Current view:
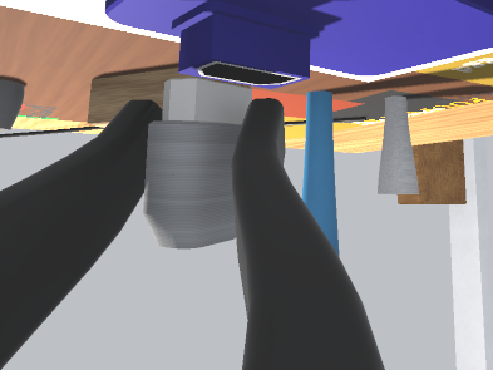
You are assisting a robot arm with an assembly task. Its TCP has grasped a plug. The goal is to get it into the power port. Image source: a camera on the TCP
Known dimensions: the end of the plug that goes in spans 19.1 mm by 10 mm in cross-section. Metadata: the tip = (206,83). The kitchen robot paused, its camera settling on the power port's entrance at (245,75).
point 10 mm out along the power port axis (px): (243,121)
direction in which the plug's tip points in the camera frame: [0.03, -0.99, 0.12]
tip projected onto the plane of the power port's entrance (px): (207,68)
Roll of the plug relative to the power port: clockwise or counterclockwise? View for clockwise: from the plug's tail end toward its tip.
clockwise
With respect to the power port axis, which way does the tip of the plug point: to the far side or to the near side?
near side
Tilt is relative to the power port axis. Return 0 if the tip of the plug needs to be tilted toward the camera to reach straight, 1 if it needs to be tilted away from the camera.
1
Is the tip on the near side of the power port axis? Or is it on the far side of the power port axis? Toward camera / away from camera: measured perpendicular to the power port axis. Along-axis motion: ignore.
near side
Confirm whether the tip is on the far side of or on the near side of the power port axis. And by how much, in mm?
near side, 4.6 mm
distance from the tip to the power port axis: 9.1 mm
